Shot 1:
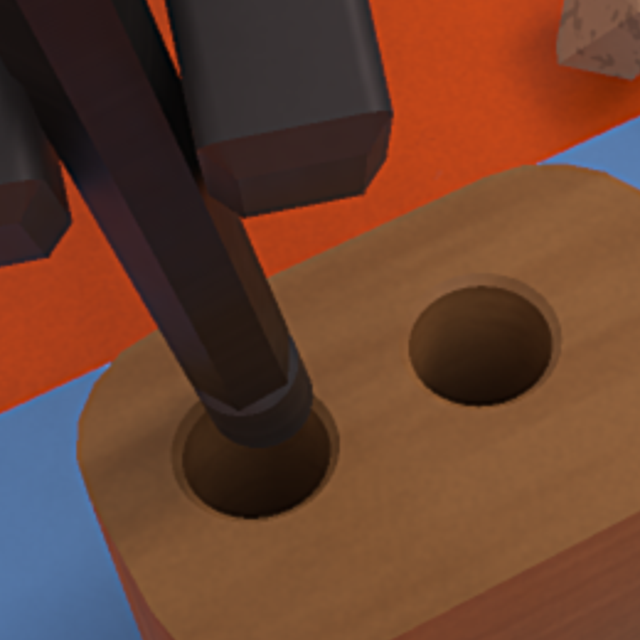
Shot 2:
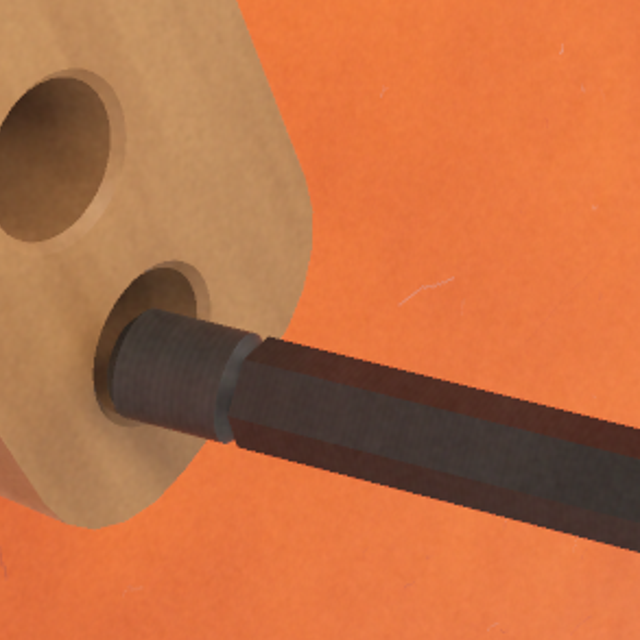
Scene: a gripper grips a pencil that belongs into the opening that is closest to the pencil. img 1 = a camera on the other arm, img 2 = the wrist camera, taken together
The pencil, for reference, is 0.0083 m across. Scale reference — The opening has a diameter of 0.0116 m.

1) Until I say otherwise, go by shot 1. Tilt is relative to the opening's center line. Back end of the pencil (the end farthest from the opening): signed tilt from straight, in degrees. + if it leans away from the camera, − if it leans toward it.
-12.1°
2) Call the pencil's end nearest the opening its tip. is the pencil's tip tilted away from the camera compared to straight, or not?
yes
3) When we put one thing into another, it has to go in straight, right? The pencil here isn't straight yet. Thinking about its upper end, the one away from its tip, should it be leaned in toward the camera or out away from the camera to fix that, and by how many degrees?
Out away from the camera, 12.1 degrees.
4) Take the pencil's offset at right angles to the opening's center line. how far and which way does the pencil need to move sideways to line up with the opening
1 mm left
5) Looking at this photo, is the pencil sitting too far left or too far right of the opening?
It's sitting too far right.
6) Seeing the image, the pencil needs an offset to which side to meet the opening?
The left
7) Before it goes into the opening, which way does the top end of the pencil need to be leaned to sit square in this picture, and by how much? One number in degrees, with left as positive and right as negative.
-5.0°
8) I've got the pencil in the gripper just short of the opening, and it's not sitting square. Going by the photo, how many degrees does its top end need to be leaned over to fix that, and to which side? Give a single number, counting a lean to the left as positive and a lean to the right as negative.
-5.0°
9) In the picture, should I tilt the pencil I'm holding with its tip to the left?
Yes
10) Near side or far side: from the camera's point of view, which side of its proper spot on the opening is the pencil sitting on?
Far side
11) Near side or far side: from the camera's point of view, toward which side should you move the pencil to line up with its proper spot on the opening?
Near side
